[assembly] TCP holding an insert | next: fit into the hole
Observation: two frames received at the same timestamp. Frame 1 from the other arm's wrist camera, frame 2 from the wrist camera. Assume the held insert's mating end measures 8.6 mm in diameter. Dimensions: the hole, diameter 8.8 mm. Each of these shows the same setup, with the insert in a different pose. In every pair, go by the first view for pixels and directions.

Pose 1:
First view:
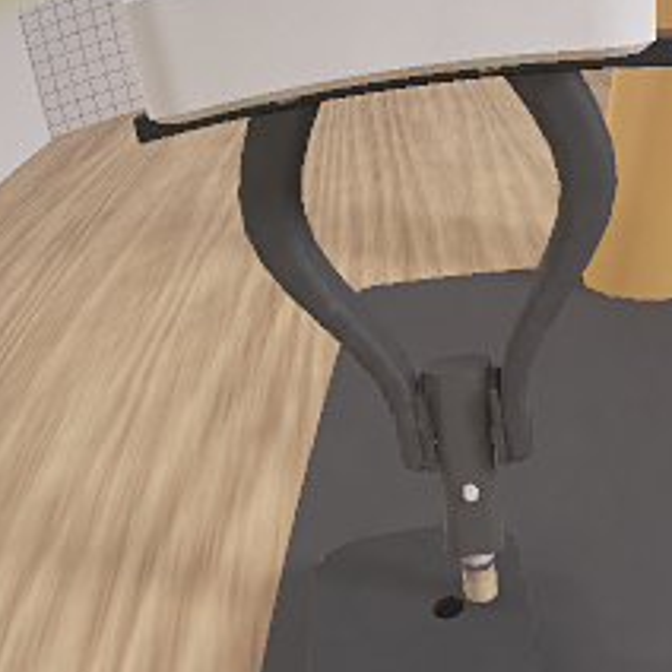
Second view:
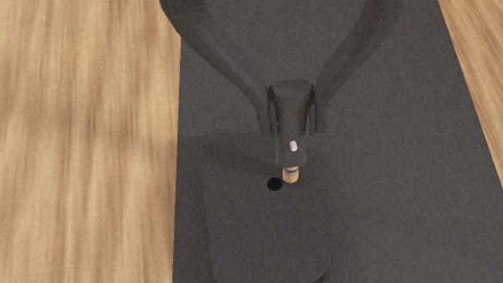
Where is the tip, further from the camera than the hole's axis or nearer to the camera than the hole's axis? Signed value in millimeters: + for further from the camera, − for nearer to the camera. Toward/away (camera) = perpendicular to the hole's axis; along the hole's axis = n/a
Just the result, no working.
2.0
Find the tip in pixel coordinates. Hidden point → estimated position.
(481, 592)
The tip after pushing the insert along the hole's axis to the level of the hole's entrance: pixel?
(481, 596)

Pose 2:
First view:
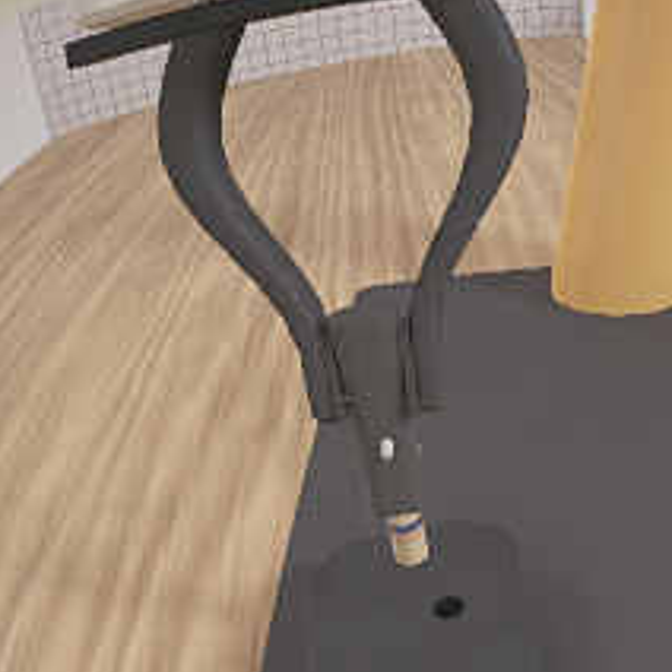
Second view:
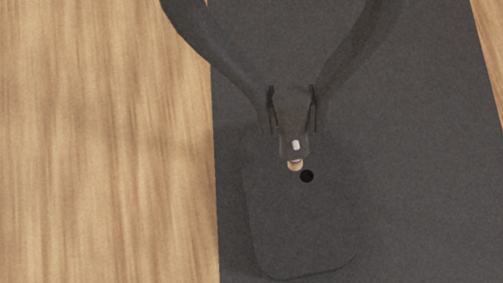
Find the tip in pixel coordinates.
(412, 555)
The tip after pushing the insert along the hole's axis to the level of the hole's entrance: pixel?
(423, 609)
